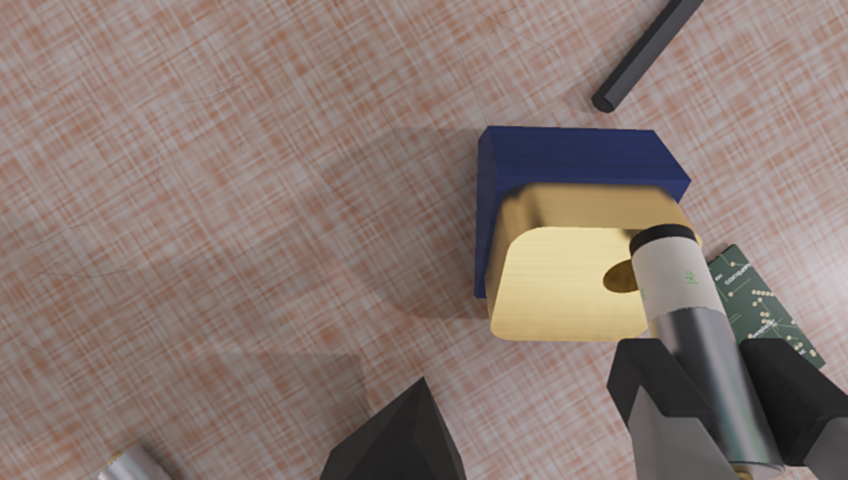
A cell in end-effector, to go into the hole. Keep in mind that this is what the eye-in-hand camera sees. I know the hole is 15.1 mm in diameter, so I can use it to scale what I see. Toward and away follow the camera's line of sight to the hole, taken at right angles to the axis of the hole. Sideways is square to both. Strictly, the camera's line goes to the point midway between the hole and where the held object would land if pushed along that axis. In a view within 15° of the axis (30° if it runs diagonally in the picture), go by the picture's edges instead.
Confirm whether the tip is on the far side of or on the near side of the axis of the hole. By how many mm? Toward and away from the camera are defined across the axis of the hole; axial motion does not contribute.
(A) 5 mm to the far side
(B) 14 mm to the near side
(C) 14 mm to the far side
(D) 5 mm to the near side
B
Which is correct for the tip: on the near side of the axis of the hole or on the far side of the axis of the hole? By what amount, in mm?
14 mm to the near side
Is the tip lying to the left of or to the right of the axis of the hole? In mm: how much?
10 mm right
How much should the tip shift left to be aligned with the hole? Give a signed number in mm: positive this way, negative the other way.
10
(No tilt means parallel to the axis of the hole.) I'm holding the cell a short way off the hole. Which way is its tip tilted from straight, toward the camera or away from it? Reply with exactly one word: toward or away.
toward
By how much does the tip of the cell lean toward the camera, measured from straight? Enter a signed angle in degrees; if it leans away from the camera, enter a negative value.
2.3°
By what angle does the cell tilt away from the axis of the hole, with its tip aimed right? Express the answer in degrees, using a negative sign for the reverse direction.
8.6
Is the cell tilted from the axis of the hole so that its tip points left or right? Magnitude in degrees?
8.6° right
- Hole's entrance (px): [630, 276]
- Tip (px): [660, 241]
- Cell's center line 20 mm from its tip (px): [683, 315]
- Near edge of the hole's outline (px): [622, 261]
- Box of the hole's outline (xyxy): [602, 257, 660, 293]
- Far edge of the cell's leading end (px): [667, 257]
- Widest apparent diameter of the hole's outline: 59 px
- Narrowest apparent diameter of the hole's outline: 33 px
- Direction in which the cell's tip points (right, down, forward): [0.10, -0.78, 0.62]
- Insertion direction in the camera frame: [0.00, -0.70, 0.71]
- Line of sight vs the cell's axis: 53.7°
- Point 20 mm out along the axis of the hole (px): [659, 339]
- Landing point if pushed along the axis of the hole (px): [654, 231]
